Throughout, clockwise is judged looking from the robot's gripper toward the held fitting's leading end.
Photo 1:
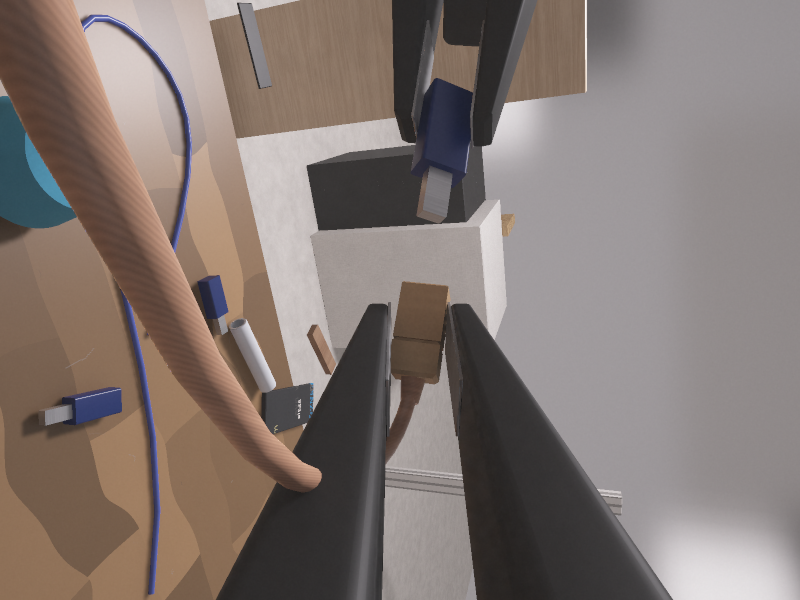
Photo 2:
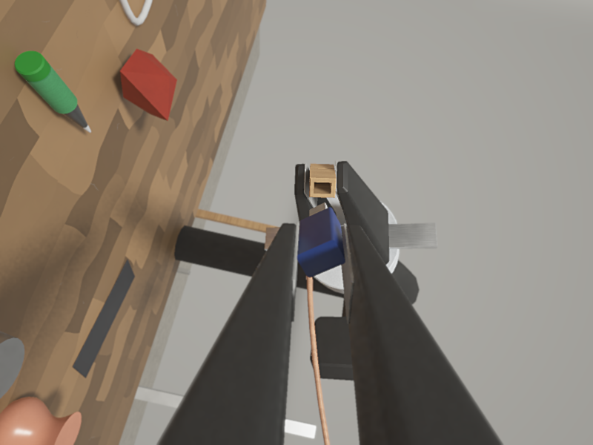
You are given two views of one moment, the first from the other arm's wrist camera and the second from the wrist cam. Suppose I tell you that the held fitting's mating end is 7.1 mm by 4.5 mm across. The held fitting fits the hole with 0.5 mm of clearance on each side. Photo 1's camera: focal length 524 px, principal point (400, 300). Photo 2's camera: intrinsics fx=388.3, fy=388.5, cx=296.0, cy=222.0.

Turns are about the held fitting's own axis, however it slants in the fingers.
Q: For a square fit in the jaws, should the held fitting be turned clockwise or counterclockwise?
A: clockwise
